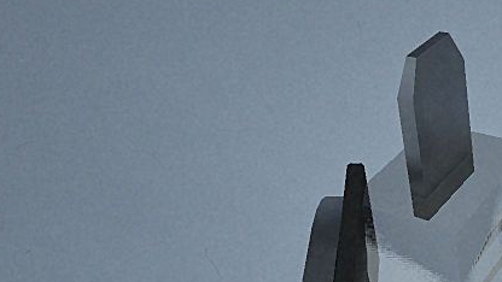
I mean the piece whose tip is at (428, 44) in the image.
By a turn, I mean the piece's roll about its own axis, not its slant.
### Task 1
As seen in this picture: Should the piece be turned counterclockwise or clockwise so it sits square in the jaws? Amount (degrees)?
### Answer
30.7° counterclockwise
